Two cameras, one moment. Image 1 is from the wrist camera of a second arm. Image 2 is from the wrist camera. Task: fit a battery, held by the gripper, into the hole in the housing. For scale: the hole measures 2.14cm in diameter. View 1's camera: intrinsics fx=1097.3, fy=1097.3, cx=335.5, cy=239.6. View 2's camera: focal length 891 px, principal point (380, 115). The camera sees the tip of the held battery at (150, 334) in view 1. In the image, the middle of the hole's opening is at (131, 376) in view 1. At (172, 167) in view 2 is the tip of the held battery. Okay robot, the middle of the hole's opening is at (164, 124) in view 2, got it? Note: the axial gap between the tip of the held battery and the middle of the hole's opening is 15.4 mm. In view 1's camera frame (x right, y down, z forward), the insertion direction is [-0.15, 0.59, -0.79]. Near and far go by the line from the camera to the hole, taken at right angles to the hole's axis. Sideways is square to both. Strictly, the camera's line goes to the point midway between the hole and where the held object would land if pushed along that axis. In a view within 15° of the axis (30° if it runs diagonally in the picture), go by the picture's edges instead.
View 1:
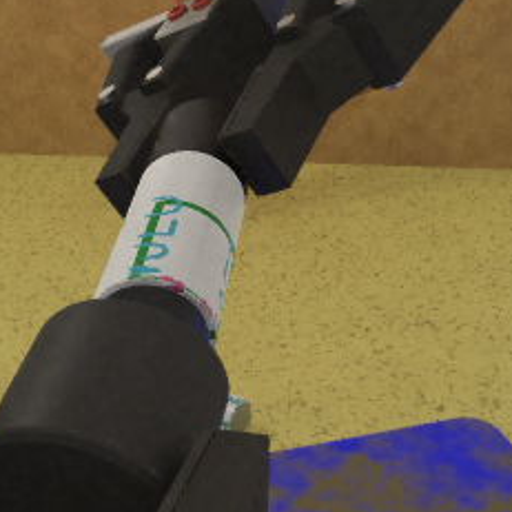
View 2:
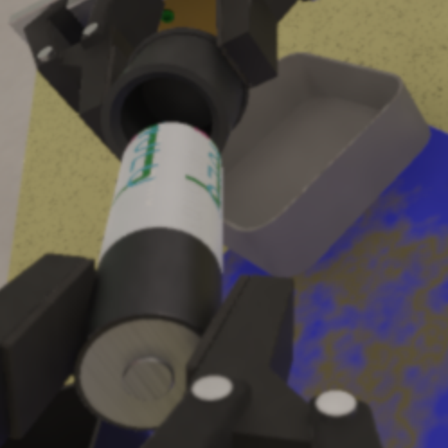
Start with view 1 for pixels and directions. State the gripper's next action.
Swing the battery's tail end 4 degrees right and 8 degrees to the near side, pivoting on its leading end. Shift the battery 6 mm to the near side. Then push it straight in.
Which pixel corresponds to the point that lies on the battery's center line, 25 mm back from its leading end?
(175, 252)
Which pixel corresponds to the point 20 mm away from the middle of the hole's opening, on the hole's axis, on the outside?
(168, 289)
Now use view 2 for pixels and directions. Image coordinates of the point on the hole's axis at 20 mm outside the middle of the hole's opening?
(144, 157)
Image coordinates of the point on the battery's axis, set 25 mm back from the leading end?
(166, 223)
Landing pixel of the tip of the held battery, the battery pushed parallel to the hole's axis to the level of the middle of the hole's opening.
(186, 140)
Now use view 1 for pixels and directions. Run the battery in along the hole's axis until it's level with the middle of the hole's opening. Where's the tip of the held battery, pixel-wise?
(121, 402)
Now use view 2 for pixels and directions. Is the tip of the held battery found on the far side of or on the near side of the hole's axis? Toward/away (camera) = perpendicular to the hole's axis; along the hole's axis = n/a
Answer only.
Far side
